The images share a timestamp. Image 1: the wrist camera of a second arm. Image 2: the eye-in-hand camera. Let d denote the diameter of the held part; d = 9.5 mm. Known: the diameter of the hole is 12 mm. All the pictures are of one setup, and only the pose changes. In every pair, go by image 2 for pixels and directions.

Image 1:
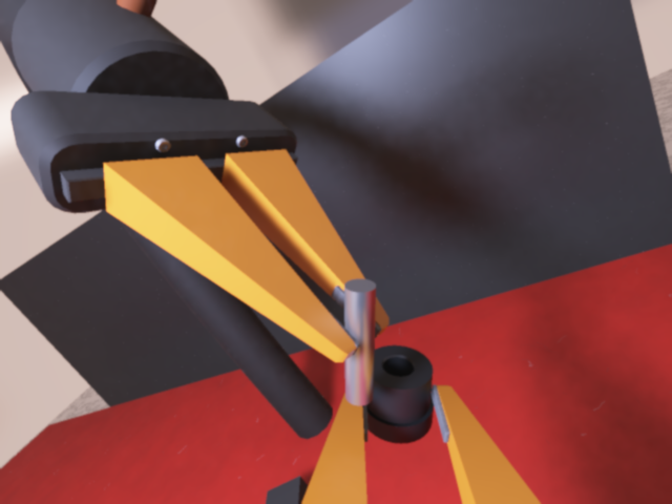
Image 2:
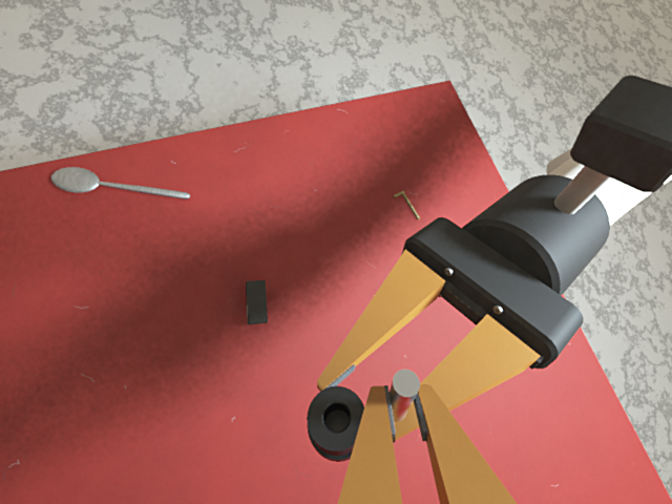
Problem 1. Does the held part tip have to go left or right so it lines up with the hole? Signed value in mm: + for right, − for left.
-26.2
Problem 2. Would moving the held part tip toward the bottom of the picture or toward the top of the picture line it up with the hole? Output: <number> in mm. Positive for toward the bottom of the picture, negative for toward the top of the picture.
+1.7
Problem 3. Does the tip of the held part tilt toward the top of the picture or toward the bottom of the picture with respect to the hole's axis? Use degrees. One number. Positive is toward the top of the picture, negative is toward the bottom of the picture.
0
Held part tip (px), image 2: (395, 410)
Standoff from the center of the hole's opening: 4.2 mm

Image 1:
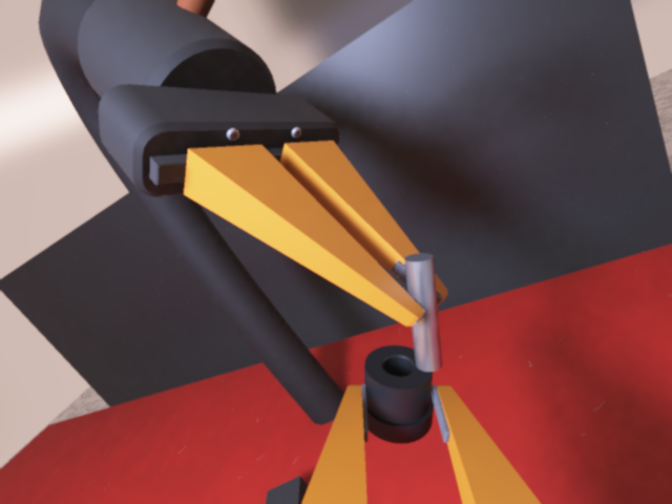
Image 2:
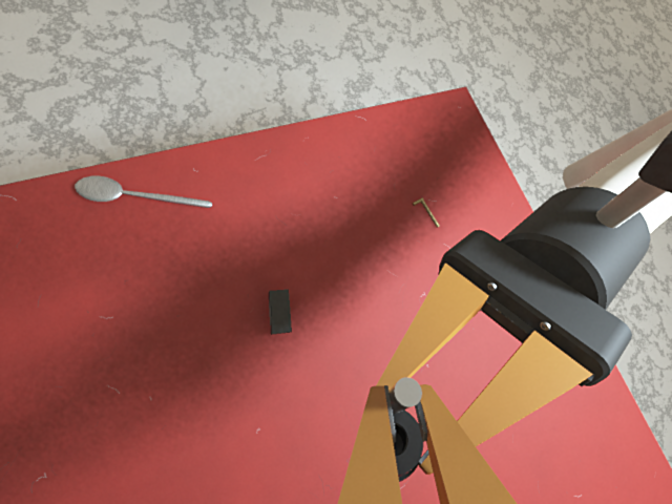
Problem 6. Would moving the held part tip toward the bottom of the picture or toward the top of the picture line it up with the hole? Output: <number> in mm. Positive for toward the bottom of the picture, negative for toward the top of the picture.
+13.3
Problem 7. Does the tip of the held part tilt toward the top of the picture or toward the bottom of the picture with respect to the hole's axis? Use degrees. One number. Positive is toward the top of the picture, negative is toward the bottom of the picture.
+9
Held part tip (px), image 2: (393, 401)
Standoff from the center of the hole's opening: 7.8 mm
